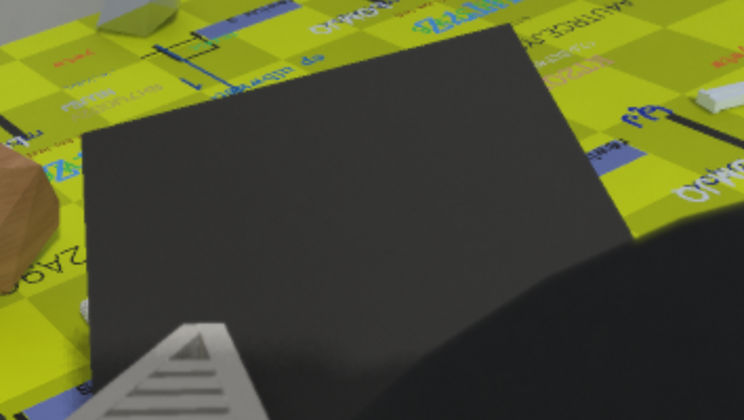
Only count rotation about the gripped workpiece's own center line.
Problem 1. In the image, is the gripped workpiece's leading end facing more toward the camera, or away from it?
Away
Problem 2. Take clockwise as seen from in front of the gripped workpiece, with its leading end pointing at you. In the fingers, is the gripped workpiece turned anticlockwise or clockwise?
Clockwise
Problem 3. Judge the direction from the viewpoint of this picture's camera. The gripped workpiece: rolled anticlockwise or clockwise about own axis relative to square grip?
Anticlockwise
